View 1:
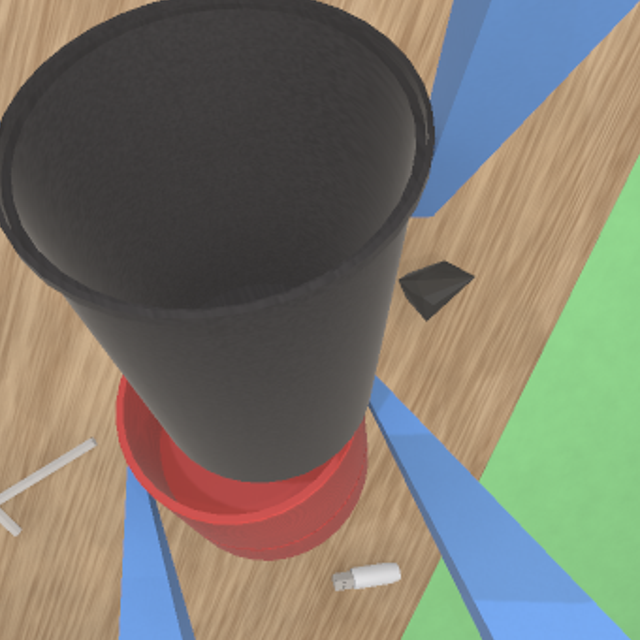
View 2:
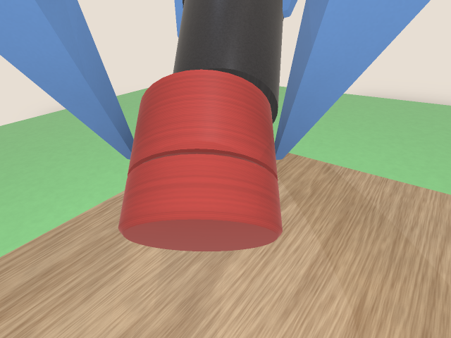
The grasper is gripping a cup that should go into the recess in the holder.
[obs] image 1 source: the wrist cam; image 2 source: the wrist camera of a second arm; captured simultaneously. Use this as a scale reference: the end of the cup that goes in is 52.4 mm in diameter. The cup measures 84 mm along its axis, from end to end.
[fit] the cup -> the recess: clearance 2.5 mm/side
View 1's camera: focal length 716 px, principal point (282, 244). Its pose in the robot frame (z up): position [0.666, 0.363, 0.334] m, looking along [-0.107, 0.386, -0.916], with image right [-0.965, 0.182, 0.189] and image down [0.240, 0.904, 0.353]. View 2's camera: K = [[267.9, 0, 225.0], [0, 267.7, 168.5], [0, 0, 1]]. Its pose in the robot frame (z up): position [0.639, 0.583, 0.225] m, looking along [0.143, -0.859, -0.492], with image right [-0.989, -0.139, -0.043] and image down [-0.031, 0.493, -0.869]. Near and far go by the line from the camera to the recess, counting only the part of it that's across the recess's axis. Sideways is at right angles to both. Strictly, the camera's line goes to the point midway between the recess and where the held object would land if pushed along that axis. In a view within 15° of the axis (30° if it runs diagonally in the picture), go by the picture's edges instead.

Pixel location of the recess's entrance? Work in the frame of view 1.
(236, 392)
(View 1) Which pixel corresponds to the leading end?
(263, 373)
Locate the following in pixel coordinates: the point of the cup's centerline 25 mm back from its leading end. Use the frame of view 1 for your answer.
(252, 323)
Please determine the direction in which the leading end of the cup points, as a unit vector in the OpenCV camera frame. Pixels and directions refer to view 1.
[0.07, 0.58, 0.81]
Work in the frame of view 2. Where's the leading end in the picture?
(223, 111)
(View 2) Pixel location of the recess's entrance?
(206, 118)
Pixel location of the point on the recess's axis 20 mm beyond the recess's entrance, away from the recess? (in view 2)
(207, 86)
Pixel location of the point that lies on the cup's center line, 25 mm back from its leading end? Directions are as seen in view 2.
(226, 74)
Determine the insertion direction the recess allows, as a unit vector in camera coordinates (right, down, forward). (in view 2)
[0.00, 0.90, -0.44]
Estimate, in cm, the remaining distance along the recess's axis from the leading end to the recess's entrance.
0.40 cm
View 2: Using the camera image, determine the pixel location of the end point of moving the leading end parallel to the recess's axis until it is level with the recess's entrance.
(223, 118)
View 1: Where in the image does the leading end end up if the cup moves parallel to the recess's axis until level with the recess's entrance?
(266, 379)
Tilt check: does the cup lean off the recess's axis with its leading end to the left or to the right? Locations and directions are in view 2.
Left
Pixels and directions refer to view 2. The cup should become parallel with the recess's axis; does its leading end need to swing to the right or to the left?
Right
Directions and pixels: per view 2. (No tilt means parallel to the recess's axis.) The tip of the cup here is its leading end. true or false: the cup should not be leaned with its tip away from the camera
false
